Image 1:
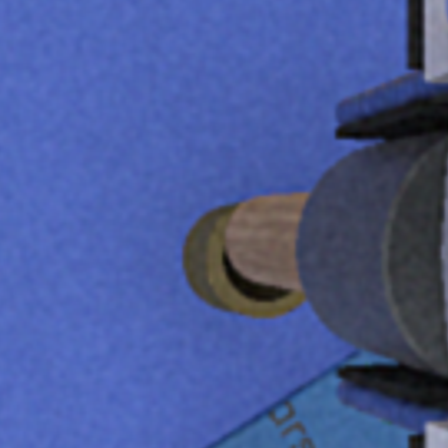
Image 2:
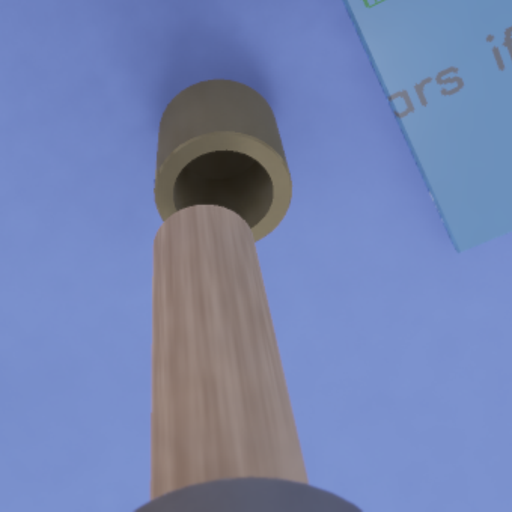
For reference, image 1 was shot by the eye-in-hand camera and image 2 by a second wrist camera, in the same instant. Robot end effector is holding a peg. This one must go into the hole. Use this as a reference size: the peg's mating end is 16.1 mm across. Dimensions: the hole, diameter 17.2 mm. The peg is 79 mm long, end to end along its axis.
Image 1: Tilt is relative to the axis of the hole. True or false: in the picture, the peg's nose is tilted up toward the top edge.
True
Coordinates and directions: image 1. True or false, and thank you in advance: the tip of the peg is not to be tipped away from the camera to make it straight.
False
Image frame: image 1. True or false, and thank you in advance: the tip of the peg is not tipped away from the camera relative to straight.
True
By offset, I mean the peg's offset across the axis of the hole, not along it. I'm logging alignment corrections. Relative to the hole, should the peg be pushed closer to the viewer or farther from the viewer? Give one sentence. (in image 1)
It should be pushed farther from the viewer.
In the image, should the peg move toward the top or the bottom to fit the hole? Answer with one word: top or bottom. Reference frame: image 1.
bottom
